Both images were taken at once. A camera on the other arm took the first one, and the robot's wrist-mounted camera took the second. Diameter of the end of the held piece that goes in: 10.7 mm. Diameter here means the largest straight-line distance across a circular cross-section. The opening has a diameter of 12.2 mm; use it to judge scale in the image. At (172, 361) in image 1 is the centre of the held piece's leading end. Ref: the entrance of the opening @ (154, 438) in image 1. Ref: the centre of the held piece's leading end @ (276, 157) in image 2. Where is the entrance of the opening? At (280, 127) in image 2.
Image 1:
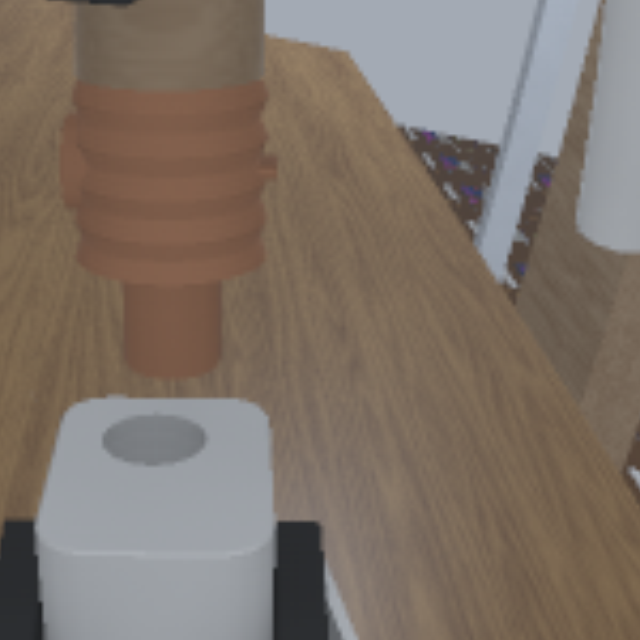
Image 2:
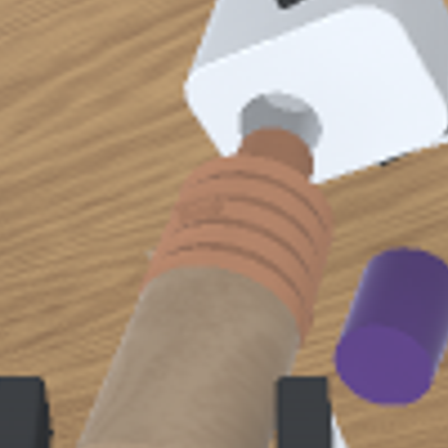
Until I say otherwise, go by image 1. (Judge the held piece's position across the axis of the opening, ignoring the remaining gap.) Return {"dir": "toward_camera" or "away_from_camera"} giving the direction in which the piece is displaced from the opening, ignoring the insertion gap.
{"dir": "toward_camera"}

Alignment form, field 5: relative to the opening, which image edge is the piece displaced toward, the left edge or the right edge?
Right edge

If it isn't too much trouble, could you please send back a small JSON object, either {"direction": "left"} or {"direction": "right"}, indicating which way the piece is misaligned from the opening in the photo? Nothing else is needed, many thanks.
{"direction": "right"}

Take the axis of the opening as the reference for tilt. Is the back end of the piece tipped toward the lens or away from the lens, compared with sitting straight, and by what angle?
Away from the lens, 3.7°
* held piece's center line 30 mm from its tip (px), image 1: (169, 95)
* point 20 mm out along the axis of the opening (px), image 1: (149, 282)
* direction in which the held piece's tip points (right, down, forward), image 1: [0.00, 0.97, 0.22]
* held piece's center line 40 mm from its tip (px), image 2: (201, 373)
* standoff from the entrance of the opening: 0.0117 m
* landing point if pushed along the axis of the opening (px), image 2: (289, 107)
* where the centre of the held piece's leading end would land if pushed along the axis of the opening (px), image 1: (174, 451)

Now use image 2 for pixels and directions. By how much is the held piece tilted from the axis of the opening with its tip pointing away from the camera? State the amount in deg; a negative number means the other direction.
-2.3

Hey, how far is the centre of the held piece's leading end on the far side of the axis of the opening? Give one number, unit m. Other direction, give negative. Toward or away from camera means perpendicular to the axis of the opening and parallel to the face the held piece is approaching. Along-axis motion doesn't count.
-0.0039
